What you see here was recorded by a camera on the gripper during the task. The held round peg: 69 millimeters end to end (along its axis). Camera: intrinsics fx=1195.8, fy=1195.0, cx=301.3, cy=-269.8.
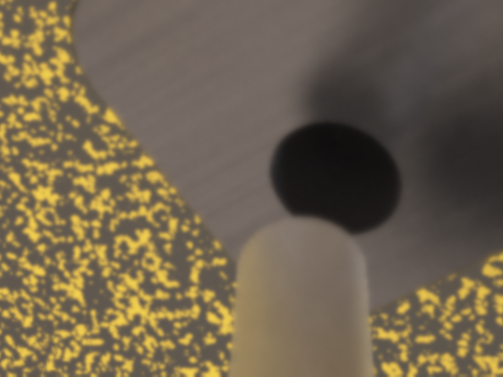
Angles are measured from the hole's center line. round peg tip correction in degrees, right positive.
11
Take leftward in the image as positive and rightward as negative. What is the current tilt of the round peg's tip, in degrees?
11°
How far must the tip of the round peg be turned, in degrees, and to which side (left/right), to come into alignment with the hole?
11 degrees, right
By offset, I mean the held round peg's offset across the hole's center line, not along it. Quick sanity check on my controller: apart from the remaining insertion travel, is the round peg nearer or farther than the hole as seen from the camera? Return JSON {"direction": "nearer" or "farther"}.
{"direction": "farther"}
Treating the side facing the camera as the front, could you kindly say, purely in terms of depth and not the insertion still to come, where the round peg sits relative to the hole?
Behind it
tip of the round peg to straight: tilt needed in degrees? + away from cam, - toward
-4°
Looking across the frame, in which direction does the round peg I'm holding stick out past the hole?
To the left.
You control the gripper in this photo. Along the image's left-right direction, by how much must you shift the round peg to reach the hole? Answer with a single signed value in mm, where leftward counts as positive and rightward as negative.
-1.0 mm
